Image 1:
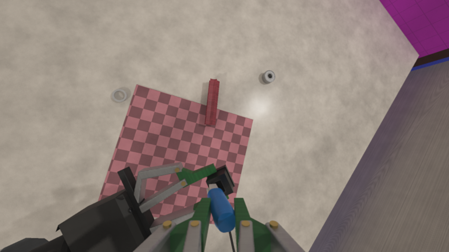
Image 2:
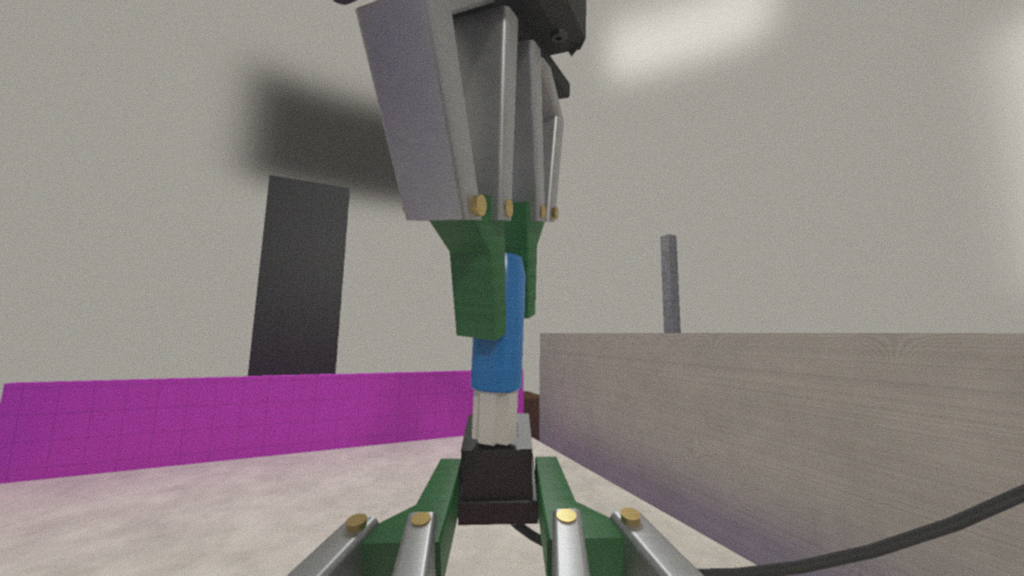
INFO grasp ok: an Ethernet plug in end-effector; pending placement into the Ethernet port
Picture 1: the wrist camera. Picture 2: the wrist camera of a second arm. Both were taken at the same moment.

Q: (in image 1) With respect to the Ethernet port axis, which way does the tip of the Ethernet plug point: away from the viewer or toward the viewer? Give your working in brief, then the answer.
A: Tip at (212, 189)
50 mm back along its center line: (224, 217)
If it were straight, that would be at (204, 223)
The difference has a component of 7.5 px toward the viewer
At about 1.48 px/mm, that's 7.5 / 1.48 = 5.1 mm
Its rear end leans asin(5.1 / 50) = 6° that way, so its tip points away from the viewer
Answer: away
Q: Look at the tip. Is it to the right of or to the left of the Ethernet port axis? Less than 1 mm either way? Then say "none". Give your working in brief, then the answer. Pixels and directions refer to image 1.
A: Tip at (212, 189), Ethernet port at (219, 187)
Gap along the axis ≈ 1.4 mm
Pushed straight in, it lands at (212, 189)
Its miss has a component of 6.6 px to the left
Scale that way ≈ 1.02 px/mm
Offset = 6.6 / 1.02 = 6.5 mm
Answer: left
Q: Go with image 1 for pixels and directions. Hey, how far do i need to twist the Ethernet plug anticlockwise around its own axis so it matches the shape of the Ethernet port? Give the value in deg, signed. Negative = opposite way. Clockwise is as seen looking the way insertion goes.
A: 24
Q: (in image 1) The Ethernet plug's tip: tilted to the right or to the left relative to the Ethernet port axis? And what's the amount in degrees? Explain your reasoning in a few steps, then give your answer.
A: Tip at (212, 189)
50 mm back along its center line: (224, 217)
If it were straight, that would be at (204, 223)
The difference has a component of 18.6 px to the right
At about 1.52 px/mm, that's 18.6 / 1.52 = 12.2 mm
Its rear end leans asin(12.2 / 50) = 14° that way, so its tip points to the left
Answer: left, 14°
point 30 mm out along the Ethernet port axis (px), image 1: (217, 203)
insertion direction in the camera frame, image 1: [0.02, -0.03, 1.00]
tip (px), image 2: (494, 439)
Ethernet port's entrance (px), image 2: (497, 430)
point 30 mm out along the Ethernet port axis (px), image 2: (495, 340)
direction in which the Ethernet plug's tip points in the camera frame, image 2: [-0.04, 1.00, -0.09]
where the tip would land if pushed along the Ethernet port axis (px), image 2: (494, 443)
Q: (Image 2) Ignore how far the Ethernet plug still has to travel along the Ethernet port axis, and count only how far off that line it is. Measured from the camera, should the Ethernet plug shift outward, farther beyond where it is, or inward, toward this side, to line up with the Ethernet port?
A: Outward
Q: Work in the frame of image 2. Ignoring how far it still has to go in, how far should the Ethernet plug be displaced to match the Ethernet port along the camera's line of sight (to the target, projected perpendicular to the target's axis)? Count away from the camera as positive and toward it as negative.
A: +7.2 mm
